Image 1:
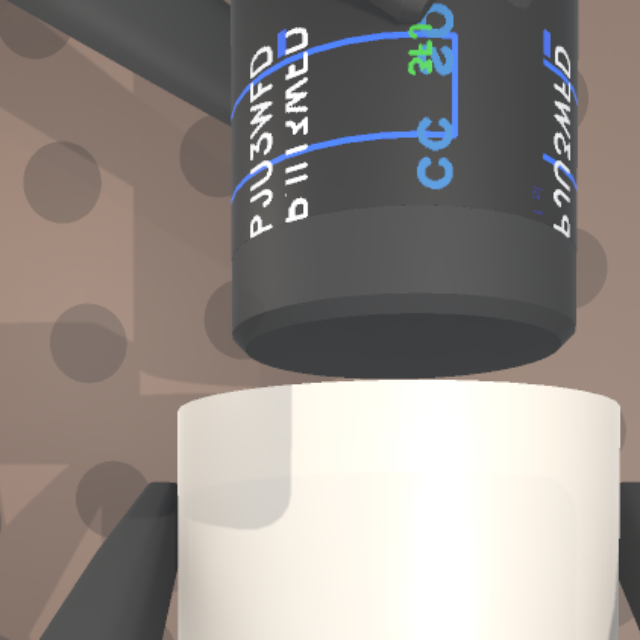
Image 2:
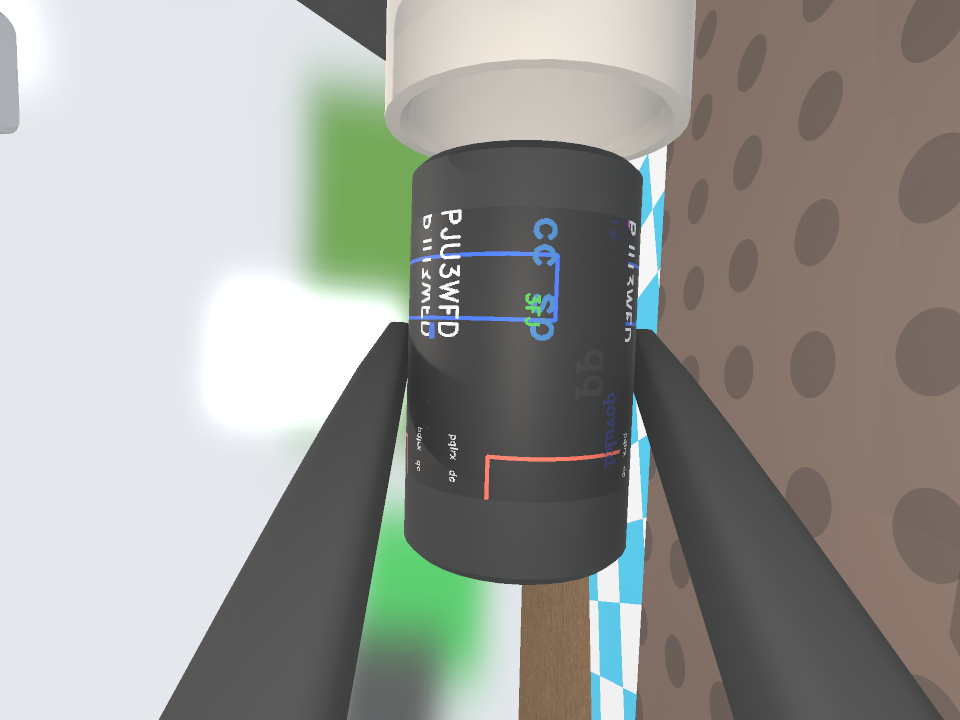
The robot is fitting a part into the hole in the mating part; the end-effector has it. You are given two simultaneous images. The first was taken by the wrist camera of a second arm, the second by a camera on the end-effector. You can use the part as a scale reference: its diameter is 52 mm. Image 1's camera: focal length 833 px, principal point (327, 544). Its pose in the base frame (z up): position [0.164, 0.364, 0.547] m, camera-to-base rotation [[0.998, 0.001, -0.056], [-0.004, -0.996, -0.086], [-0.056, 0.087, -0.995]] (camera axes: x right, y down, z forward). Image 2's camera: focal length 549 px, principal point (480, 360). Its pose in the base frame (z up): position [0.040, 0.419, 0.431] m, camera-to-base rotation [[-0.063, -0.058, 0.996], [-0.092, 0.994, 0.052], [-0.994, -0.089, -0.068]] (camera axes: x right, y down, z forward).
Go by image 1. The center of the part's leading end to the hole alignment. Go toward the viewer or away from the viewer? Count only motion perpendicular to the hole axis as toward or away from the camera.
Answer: Away
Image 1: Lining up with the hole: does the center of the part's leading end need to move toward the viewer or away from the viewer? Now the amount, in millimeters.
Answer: 1.2 mm away
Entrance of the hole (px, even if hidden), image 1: (394, 416)
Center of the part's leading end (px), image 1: (400, 352)
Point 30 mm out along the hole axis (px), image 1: (394, 224)
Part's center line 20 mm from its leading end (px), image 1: (401, 222)
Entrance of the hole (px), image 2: (533, 131)
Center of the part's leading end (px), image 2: (526, 175)
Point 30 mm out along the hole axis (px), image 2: (529, 263)
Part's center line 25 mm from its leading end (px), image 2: (522, 284)
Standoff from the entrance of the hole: 9.8 mm
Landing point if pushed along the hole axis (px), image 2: (527, 132)
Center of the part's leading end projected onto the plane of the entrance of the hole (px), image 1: (400, 415)
